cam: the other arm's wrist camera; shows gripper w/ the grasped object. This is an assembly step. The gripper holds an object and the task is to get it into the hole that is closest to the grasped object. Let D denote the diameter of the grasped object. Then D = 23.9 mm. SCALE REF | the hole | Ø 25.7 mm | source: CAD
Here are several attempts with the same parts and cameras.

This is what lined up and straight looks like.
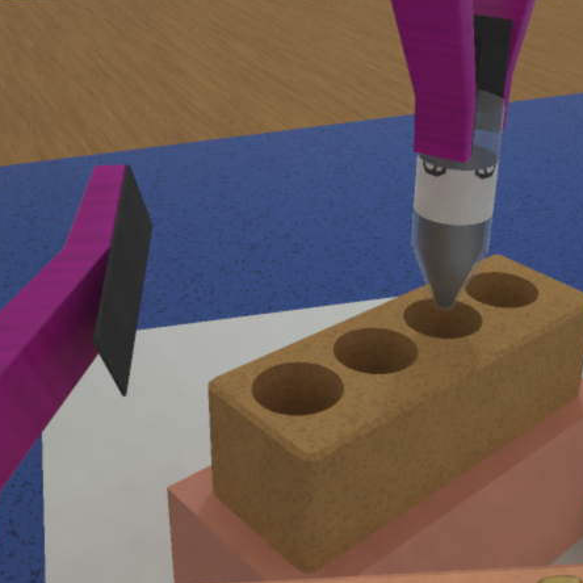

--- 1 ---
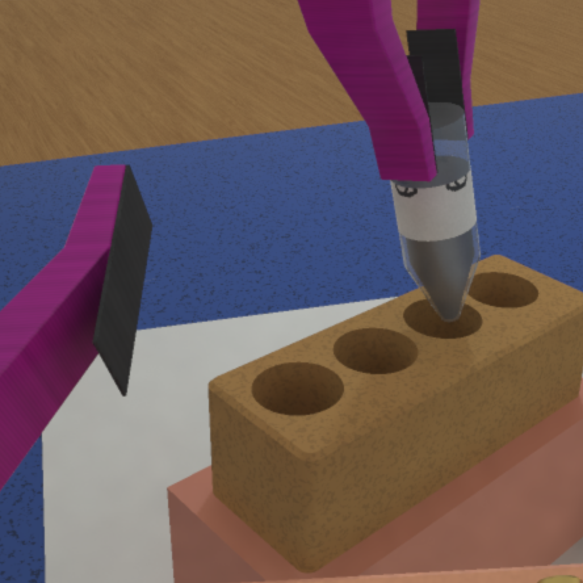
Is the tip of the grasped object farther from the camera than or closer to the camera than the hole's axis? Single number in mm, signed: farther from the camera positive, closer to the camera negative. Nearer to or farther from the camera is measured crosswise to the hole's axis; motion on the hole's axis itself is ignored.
-0.4
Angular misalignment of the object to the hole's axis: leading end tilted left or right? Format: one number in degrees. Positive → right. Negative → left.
+12
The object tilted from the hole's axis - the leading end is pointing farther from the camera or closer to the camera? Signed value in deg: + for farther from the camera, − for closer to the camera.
+2
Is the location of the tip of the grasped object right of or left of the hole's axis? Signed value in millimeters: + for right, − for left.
+2.3
